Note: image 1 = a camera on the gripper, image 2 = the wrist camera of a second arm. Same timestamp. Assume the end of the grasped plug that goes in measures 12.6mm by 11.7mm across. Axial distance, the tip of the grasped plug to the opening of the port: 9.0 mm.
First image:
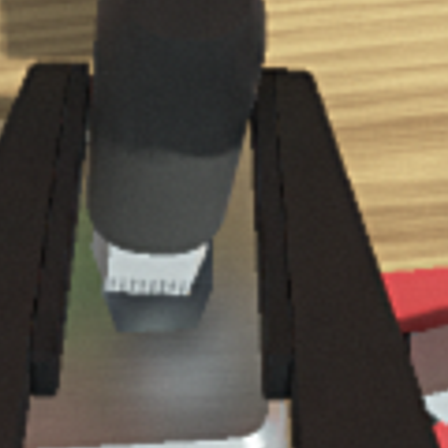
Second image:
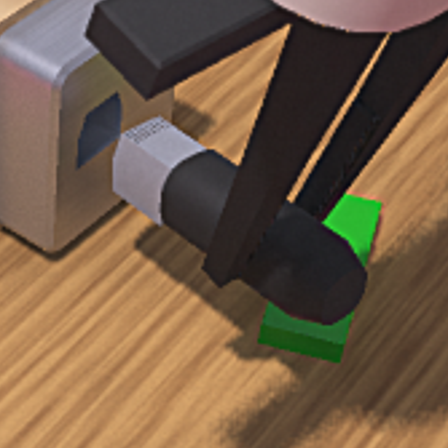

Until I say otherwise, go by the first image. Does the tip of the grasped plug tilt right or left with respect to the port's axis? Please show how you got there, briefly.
Tip at (148, 242)
30 mm back along its center line: (168, 113)
If it were straight, that would be at (107, 90)
The difference has a component of 52.5 px right
At about 10.55 px/mm, that's 52.5 / 10.55 = 5.0 mm
Its back end leans asin(5.0 / 30) = 10° that way, so its tip points left
Answer: left
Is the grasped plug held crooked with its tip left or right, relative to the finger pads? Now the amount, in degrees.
left, 3°
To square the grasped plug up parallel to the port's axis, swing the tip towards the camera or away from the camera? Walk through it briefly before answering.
Tip at (148, 242)
30 mm back along its center line: (168, 113)
If it were straight, that would be at (107, 90)
The difference has a component of 35.2 px towards the camera
At about 8.71 px/mm, that's 35.2 / 8.71 = 4.0 mm
Its back end leans asin(4.0 / 30) = 8° that way, so its tip points away from the camera
Answer: towards
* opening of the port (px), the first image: (158, 280)
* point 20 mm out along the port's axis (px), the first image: (134, 192)
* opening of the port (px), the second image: (100, 128)
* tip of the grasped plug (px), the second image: (138, 150)
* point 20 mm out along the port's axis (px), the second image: (186, 177)
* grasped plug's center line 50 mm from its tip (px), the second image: (337, 291)
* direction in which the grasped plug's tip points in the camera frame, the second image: [-0.65, -0.55, 0.53]
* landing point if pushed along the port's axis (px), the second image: (99, 129)
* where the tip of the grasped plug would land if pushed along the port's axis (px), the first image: (159, 279)
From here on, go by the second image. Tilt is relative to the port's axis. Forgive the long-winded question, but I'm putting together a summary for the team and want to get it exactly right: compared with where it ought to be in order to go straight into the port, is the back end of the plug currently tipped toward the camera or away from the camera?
Toward
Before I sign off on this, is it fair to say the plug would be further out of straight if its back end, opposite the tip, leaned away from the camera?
No
